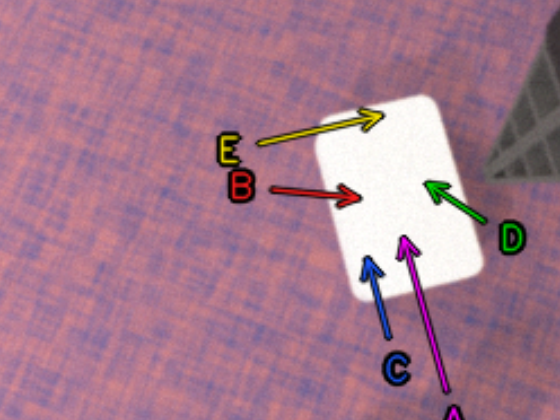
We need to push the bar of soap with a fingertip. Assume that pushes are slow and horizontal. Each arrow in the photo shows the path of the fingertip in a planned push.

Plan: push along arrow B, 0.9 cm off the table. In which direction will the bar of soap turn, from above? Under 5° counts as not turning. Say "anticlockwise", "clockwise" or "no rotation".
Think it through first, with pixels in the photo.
The push goes from [272, 189] to [357, 197].
In the photo, it goes mostly right.
The center of mass is at [393, 200].
The push's line passes through the center of mass.
Pushing right, through the center of mass, slides it with almost no turn.
Answer: no rotation
